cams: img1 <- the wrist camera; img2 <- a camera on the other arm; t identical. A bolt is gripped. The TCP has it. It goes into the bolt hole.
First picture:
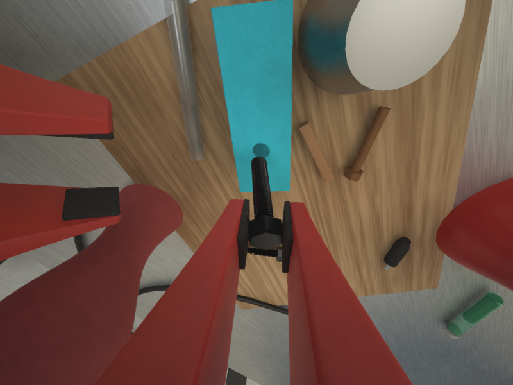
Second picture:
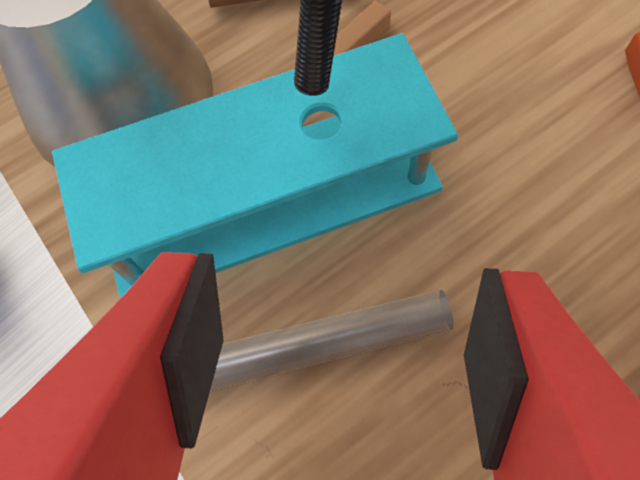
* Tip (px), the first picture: (258, 161)
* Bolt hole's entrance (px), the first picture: (260, 151)
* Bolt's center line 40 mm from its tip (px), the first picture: (265, 229)
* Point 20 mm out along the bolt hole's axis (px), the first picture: (258, 169)
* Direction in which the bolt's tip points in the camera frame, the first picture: [-0.05, -0.74, 0.67]
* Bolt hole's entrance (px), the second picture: (321, 121)
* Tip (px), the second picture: (311, 84)
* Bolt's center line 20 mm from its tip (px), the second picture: (321, 4)
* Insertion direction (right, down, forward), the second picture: [0.06, 0.38, 0.93]
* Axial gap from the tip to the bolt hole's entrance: 15.1 mm
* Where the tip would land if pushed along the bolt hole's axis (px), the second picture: (315, 122)
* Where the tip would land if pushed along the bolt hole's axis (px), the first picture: (260, 149)

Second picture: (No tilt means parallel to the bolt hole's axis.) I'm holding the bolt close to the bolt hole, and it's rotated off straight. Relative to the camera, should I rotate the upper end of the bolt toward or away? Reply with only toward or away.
toward

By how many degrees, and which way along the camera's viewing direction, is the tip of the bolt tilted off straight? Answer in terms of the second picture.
9° toward the camera

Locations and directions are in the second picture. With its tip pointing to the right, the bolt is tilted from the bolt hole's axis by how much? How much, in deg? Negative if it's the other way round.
-10

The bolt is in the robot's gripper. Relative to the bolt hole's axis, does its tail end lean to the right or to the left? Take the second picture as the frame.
Right

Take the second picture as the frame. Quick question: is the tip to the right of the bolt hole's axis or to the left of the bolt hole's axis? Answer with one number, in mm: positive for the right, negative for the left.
-1.5

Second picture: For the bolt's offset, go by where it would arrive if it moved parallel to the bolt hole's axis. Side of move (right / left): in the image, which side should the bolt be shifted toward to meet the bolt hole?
Right

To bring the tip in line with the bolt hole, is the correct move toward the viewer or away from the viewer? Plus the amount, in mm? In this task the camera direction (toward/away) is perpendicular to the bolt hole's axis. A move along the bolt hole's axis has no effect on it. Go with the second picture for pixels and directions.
Away, 0.3 mm

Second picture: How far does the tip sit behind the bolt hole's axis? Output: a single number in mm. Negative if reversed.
-0.3

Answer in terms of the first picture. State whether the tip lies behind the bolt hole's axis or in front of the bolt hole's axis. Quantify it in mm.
In front, 1.5 mm

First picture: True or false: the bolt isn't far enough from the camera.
True
